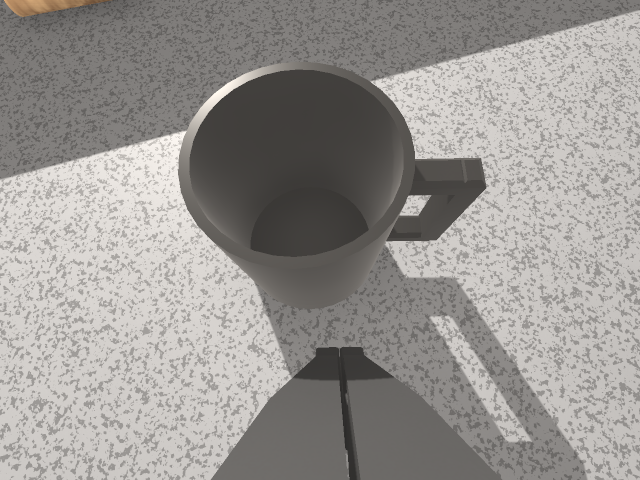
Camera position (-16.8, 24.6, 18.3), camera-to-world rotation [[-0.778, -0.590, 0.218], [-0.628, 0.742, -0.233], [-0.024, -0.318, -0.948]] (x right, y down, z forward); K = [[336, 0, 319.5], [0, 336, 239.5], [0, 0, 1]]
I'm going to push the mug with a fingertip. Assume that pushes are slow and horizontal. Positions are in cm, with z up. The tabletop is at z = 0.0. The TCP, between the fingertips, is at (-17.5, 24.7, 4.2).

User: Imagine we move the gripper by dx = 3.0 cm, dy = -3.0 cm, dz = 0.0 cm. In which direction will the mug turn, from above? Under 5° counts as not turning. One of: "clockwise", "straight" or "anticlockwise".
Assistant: straight

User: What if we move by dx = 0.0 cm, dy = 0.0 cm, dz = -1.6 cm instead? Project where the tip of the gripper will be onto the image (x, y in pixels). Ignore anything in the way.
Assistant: (338, 364)

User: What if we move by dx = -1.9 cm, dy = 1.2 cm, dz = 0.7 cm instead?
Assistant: (361, 430)
